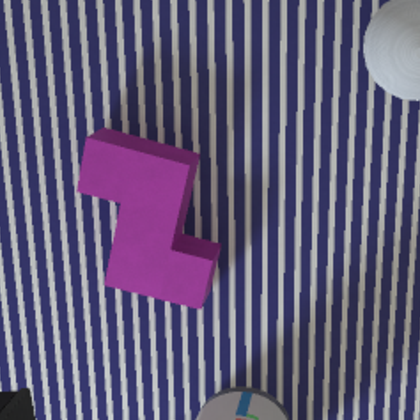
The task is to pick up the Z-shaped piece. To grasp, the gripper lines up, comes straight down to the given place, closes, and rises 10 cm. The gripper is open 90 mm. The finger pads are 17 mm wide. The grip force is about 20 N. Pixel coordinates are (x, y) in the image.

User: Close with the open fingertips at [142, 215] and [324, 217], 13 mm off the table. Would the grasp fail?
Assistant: Yes.
